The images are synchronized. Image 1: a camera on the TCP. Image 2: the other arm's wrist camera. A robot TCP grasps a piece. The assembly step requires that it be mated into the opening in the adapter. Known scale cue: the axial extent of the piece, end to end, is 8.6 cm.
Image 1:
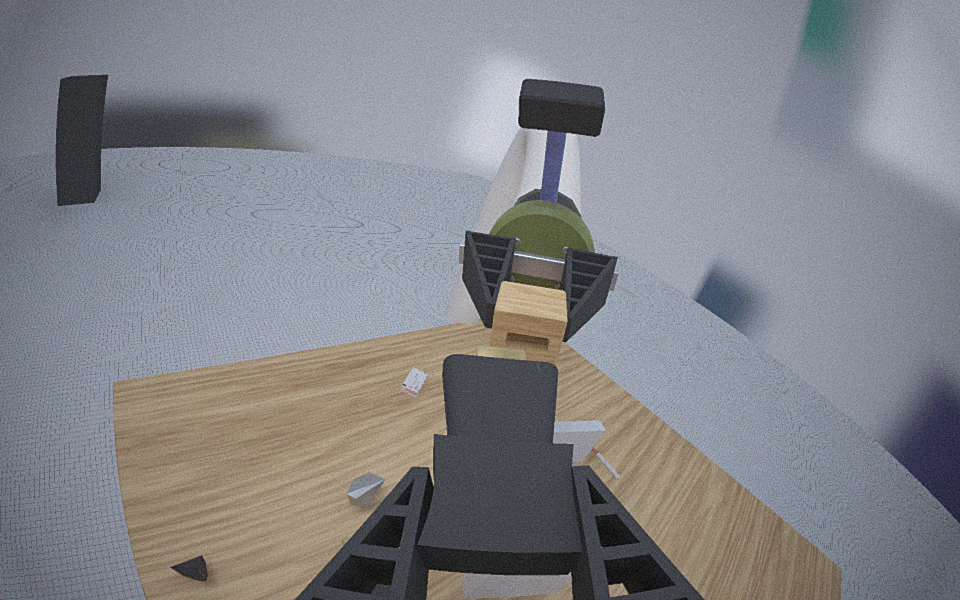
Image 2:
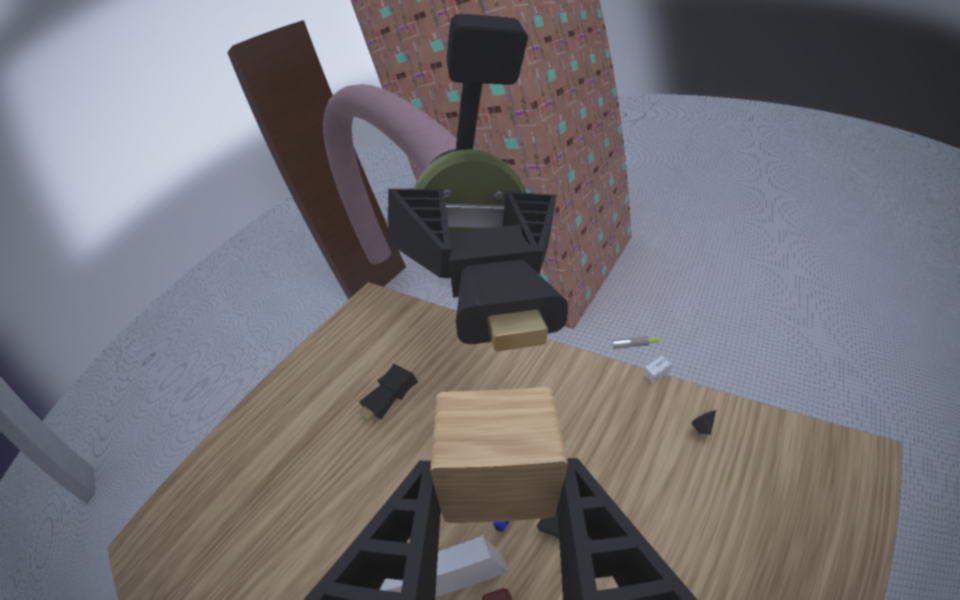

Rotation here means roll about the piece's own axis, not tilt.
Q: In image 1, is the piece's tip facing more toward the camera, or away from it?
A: Away

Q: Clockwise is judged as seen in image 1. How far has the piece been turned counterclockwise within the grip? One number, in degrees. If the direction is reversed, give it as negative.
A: -8

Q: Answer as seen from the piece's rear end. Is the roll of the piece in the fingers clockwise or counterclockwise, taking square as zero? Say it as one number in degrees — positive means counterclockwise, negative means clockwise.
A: -8

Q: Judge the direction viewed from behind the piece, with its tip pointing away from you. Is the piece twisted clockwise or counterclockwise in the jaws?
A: Clockwise
